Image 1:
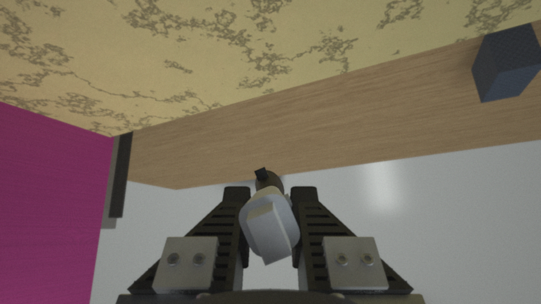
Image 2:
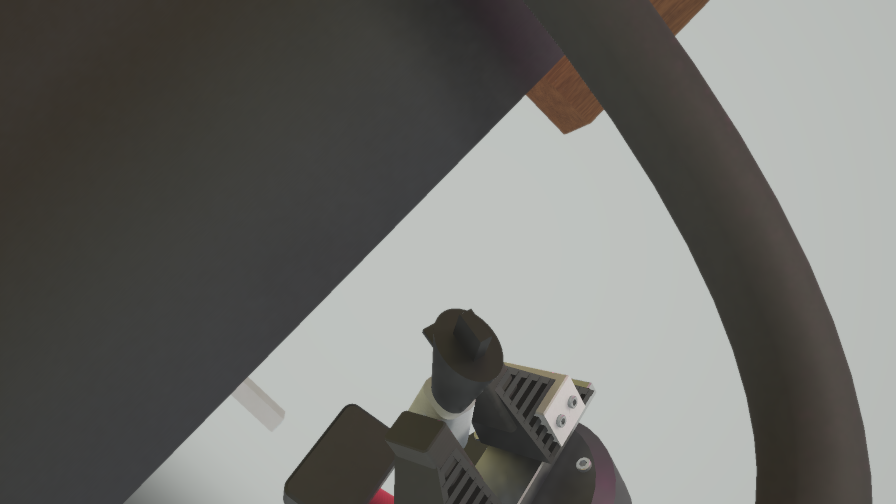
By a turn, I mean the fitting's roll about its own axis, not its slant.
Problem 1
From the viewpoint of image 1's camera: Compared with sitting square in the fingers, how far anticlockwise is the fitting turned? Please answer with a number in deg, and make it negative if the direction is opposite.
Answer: 23
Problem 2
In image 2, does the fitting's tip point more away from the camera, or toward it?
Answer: Toward
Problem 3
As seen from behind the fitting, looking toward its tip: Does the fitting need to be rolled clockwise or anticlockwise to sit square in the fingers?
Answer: Clockwise
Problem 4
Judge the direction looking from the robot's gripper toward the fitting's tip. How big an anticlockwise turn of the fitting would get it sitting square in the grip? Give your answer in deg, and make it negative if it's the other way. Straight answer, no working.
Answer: -23
